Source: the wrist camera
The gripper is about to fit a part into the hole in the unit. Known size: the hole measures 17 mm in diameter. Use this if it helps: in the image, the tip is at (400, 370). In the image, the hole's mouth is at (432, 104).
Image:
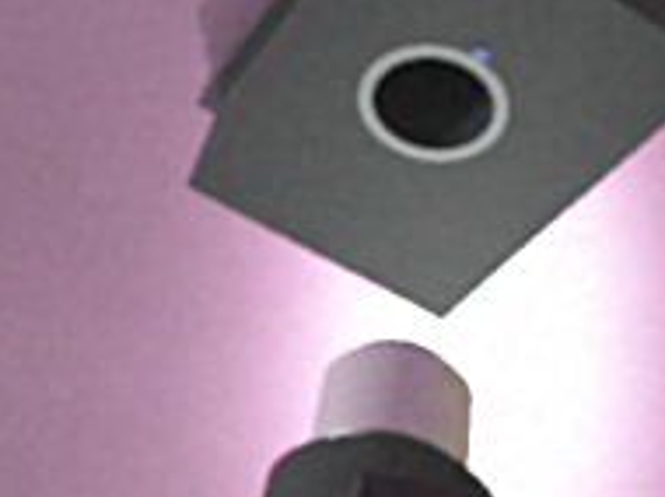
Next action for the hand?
Move the part 1 mm left and 5 mm closer to the camera. Then push it straight in.

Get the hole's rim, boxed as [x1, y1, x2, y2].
[371, 55, 495, 151]

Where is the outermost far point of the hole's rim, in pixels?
(426, 150)

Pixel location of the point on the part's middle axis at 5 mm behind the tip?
(394, 415)

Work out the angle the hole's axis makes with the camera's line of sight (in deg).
42 deg

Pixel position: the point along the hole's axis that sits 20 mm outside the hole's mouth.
(416, 219)

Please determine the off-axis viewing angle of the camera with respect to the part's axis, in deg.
57 deg

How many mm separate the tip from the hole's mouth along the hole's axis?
36 mm

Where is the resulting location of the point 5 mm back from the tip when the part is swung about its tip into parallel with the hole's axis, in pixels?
(394, 414)

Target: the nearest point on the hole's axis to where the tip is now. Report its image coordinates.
(399, 339)
